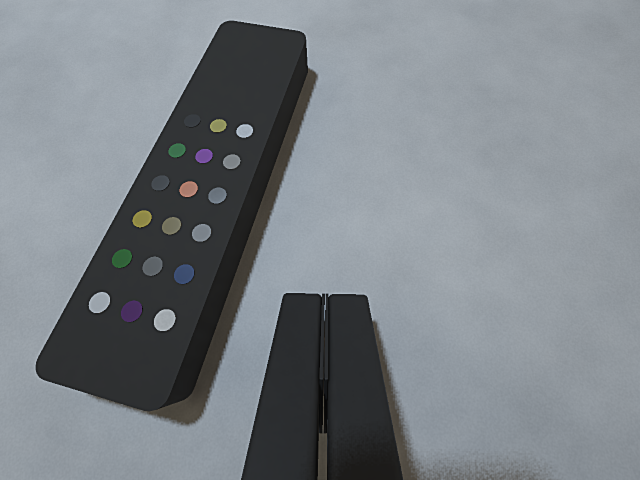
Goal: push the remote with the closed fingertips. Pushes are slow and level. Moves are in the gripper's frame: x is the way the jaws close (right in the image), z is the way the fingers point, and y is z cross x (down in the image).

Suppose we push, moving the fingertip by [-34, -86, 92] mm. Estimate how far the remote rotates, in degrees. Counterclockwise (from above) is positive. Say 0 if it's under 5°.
17
